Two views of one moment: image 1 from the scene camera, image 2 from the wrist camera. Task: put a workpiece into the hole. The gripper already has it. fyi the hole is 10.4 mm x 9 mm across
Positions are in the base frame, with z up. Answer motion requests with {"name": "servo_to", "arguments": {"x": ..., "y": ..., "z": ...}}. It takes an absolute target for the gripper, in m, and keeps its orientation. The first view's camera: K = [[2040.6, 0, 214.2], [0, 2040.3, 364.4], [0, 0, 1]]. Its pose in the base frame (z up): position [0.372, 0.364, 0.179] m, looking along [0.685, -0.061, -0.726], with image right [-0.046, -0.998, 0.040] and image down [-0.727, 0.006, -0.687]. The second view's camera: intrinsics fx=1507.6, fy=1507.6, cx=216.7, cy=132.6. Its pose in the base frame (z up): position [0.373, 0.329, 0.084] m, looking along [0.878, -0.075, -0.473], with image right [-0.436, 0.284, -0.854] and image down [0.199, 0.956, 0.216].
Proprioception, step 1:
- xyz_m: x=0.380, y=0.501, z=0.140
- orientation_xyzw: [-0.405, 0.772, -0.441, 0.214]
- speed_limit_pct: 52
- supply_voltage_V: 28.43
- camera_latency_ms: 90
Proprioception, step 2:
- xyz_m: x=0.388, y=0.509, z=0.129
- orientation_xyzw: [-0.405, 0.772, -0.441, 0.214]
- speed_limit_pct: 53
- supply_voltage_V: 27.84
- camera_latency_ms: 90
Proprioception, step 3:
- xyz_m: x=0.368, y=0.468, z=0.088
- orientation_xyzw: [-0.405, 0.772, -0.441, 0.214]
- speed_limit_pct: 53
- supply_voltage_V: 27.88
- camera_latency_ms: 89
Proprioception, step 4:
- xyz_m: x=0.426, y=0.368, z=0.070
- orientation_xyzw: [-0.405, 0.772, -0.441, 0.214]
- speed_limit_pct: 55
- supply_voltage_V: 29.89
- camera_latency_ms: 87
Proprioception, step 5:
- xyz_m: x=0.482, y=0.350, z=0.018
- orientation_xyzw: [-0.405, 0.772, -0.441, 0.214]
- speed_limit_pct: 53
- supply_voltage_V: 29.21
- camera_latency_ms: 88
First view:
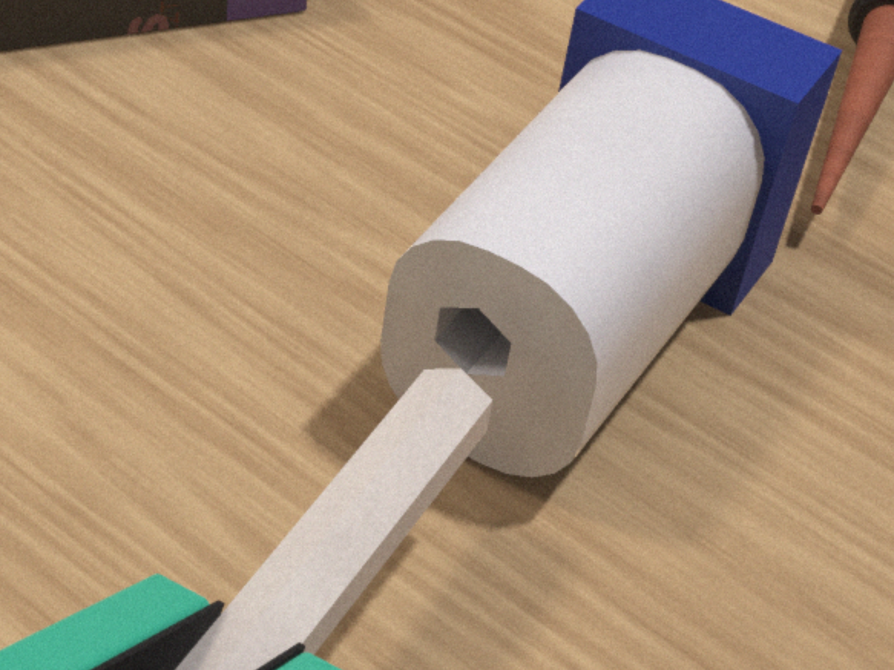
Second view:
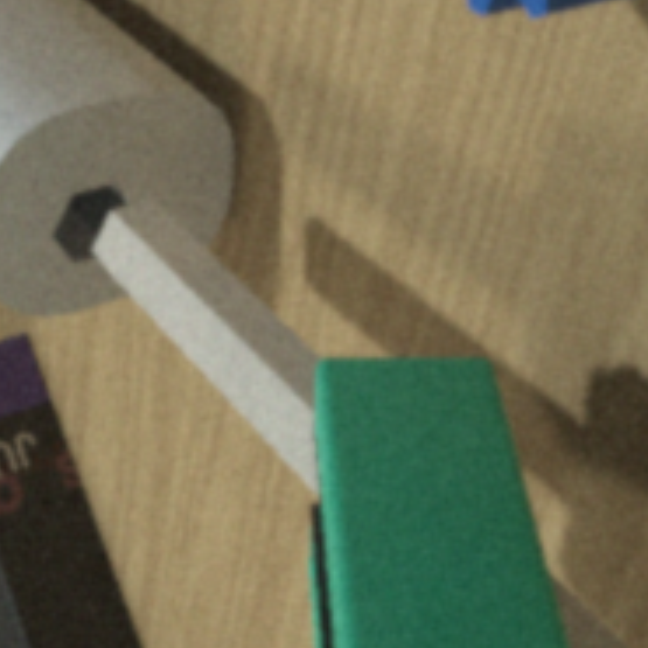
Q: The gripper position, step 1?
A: x=0.380, y=0.501, z=0.140
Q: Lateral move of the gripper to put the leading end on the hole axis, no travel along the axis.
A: {"name": "servo_to", "arguments": {"x": 0.484, "y": 0.352, "z": 0.018}}
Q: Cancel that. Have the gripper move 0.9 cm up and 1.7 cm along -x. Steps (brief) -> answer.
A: Now at x=0.482, y=0.350, z=0.018
Move by x=-0.017, y=0.000, z=0.009
x: 0.482 - 0.017 = 0.465
y: 0.350 + 0.000 = 0.350
z: 0.018 + 0.009 = 0.027
Final answer: {"name": "servo_to", "arguments": {"x": 0.465, "y": 0.350, "z": 0.027}}
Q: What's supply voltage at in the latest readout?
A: 29.21 V
